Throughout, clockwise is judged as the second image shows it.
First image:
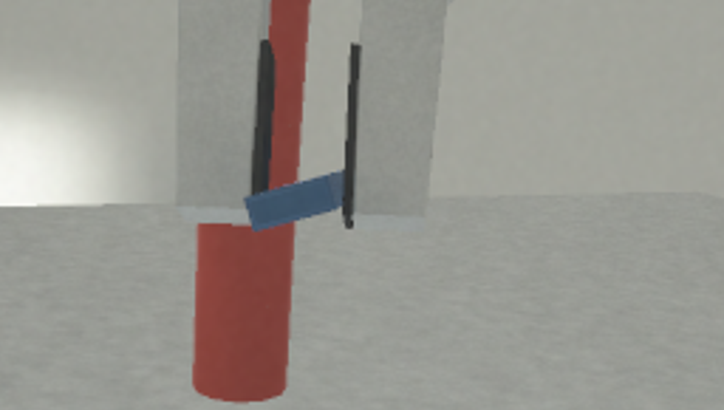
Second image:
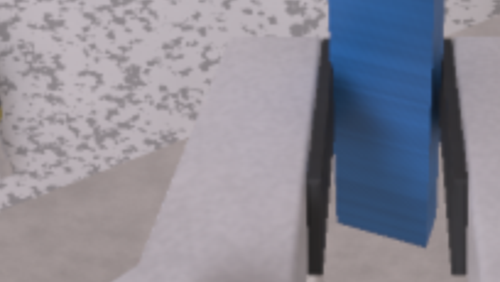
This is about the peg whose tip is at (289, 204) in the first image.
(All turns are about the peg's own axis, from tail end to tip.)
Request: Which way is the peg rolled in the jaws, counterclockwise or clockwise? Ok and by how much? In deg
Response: Clockwise, 18°

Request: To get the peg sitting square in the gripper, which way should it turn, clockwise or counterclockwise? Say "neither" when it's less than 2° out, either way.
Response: Counterclockwise
